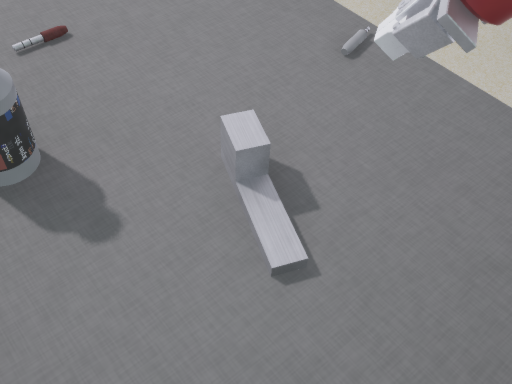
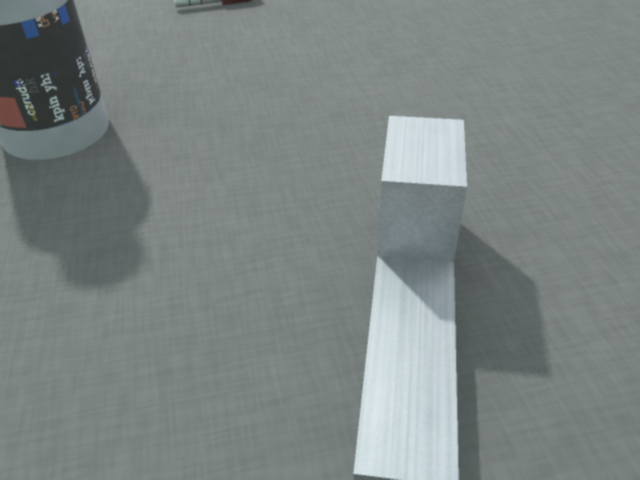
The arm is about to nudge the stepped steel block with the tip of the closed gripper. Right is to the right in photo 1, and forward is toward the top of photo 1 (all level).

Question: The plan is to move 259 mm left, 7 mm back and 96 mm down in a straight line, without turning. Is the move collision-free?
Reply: No
